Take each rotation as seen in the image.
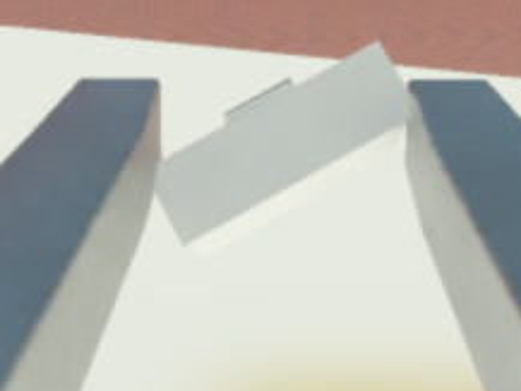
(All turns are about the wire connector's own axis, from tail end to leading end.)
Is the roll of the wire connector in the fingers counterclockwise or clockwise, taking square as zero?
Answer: counterclockwise
